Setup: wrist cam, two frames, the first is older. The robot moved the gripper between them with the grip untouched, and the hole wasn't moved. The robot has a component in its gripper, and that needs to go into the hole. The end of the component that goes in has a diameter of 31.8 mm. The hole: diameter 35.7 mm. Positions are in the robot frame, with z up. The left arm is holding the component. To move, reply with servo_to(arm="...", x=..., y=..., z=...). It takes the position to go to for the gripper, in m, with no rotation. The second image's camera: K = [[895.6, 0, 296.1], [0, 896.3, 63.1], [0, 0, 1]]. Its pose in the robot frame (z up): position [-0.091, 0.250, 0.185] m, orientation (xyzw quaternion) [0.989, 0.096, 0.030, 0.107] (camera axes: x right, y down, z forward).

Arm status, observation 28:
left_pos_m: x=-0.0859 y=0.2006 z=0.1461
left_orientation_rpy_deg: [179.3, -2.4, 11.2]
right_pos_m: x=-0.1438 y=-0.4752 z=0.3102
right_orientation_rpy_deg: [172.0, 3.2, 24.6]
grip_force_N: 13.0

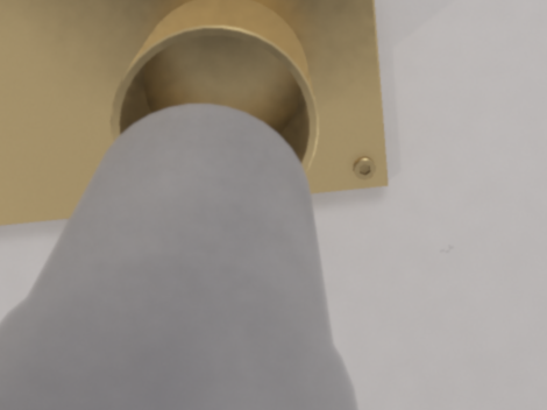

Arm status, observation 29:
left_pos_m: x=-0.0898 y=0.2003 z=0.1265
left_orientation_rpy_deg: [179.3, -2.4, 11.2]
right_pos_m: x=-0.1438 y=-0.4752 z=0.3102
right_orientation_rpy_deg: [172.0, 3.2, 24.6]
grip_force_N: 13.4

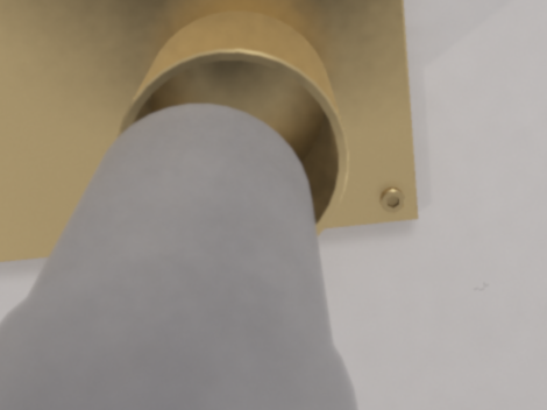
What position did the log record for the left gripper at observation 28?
x=-0.0859 y=0.2006 z=0.1461

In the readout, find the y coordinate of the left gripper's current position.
0.2003 m

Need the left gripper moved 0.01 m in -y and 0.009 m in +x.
servo_to(arm="left", x=-0.0808, y=0.1903, z=0.1265)
